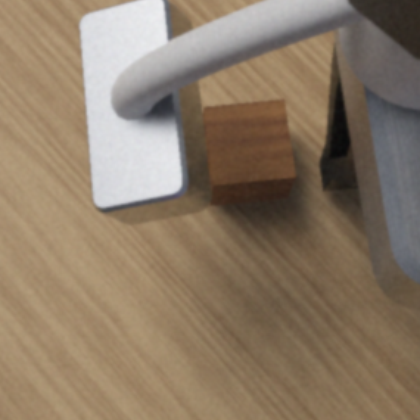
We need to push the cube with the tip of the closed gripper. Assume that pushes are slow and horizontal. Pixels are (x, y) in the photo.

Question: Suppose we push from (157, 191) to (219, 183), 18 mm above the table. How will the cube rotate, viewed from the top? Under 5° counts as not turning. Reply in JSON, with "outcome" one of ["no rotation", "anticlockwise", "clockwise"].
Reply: {"outcome": "anticlockwise"}
